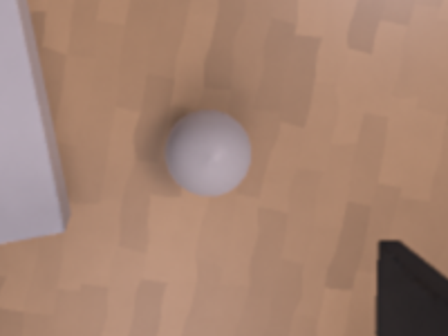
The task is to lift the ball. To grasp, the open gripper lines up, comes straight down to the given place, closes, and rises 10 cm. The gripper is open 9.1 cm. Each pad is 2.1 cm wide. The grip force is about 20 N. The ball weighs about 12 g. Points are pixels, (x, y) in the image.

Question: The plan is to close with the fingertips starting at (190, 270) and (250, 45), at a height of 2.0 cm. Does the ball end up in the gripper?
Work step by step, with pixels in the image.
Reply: Way in: clear.
The fingers overlap it by 1.3 cm from their tips.
Width at the pads: 3.1 cm
Once gripped, the pads press on it about 10° from head-on.
Weight: about 12 g
Center of mass: (207, 152), 0.4 cm horizontally from the middle of where it's gripped
The pads can hold that.
Answer: Yes.
